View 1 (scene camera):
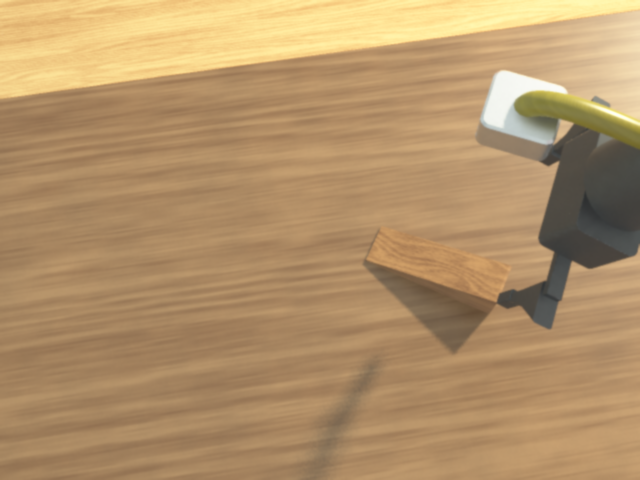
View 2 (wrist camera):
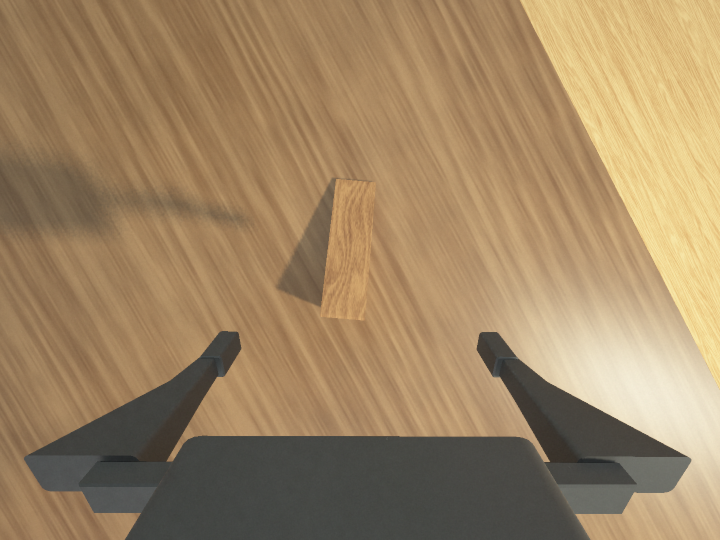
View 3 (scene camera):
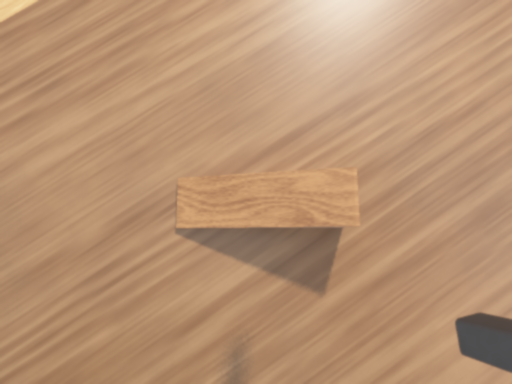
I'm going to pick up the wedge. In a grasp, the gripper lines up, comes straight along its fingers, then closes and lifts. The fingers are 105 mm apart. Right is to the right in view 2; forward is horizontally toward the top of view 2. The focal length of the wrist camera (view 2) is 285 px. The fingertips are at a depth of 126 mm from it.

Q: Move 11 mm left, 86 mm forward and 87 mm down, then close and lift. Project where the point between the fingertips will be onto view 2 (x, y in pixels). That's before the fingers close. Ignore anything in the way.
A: (344, 192)

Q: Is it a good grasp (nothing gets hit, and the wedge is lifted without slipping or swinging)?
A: No

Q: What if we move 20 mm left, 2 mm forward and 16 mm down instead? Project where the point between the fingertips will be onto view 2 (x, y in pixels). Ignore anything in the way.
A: (319, 328)

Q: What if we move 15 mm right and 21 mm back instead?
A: (392, 387)
